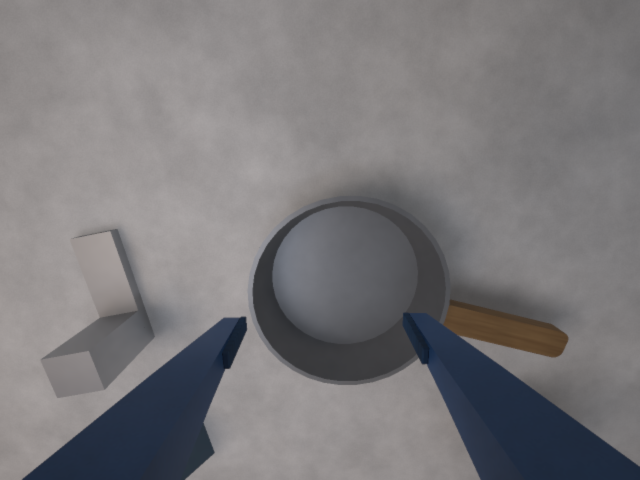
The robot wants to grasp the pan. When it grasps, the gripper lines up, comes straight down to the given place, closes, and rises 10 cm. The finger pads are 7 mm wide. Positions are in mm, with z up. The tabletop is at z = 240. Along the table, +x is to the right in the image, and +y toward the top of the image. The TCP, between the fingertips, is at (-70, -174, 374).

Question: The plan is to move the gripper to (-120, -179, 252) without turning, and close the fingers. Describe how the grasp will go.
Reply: It swings in the fingers, since they grip too far from its center of mass.

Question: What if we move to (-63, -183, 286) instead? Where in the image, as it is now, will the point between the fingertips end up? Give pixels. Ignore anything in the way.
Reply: (332, 272)

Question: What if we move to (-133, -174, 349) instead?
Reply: (200, 297)

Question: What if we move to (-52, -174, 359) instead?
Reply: (361, 305)

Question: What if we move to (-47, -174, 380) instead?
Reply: (380, 327)

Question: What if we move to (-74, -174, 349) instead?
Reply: (316, 298)

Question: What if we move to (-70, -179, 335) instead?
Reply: (323, 294)

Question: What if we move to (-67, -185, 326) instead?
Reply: (329, 297)

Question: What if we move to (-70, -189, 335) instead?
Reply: (323, 312)
